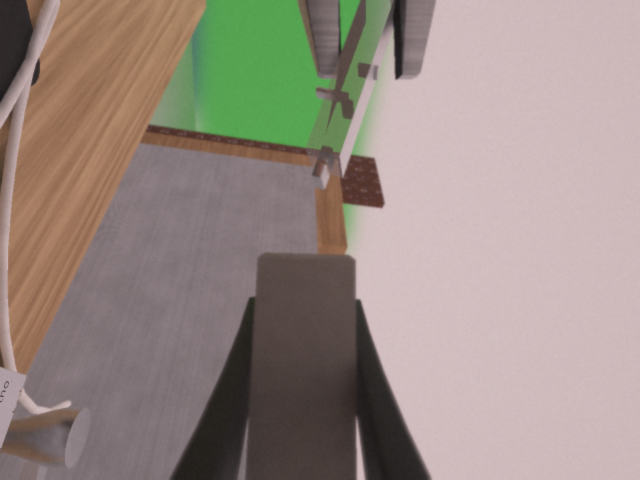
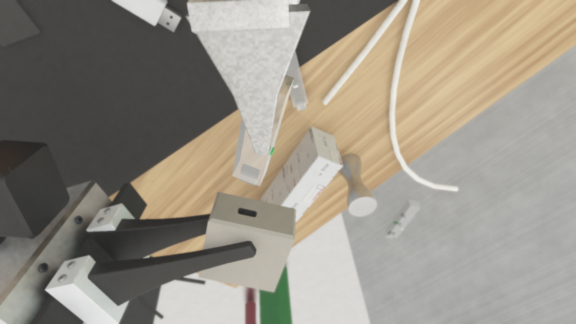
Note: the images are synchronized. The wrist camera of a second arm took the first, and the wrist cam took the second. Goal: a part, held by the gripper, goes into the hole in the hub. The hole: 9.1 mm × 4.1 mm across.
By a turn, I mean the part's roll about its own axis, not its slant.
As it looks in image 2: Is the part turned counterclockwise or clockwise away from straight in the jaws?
clockwise

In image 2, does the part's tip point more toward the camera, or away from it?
away

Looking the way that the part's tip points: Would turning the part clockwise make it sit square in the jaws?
no

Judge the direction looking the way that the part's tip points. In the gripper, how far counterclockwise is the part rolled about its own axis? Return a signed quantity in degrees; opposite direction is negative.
-13.9
